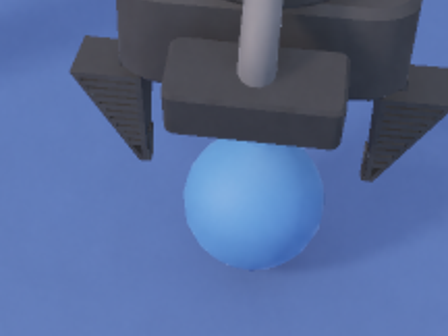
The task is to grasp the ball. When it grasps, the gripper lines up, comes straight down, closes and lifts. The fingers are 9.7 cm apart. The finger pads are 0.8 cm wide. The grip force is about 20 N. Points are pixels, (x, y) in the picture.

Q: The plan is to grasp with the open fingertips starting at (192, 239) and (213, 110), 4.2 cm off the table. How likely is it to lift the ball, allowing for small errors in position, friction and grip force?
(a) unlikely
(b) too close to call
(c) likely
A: a
